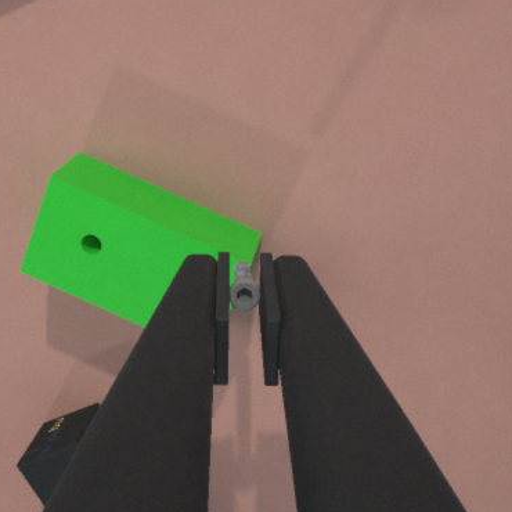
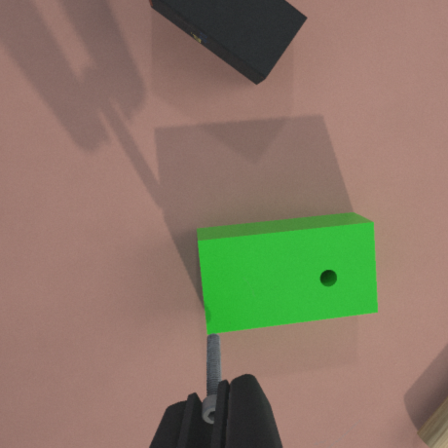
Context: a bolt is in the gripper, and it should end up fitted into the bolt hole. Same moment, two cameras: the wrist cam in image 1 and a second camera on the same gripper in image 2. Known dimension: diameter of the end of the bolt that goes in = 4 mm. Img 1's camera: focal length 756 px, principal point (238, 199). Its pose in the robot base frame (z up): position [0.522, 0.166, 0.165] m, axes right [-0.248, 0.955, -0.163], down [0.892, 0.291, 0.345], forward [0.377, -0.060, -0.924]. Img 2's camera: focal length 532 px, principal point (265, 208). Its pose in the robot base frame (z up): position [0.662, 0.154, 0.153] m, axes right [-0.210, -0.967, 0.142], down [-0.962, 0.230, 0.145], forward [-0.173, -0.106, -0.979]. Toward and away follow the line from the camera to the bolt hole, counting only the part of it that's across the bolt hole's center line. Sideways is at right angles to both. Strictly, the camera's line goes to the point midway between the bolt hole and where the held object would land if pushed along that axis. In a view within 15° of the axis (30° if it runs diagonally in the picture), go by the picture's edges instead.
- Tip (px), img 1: (241, 268)
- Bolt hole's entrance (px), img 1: (91, 244)
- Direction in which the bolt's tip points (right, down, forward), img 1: [-0.01, -0.10, 0.99]
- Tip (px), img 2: (213, 338)
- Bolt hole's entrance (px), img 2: (328, 278)
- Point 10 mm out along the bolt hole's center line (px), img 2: (337, 287)
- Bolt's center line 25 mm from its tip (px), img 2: (214, 405)
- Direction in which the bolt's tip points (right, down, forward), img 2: [-0.10, -0.44, 0.89]
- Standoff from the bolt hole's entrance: 3.6 mm
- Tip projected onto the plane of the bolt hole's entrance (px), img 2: (212, 333)
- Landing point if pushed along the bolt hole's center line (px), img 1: (244, 262)
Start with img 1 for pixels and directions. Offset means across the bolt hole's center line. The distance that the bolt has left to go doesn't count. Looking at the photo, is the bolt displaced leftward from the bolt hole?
No
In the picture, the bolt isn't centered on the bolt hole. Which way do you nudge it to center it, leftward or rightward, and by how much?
Leftward, 33.7 mm
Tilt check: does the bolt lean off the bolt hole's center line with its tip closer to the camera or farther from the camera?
Farther
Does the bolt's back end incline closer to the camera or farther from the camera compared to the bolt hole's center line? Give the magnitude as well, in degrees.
Closer, 18°
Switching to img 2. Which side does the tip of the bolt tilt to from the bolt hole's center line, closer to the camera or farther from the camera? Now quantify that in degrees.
Closer, 15°
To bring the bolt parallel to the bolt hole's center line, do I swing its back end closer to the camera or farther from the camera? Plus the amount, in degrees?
Closer, 15°
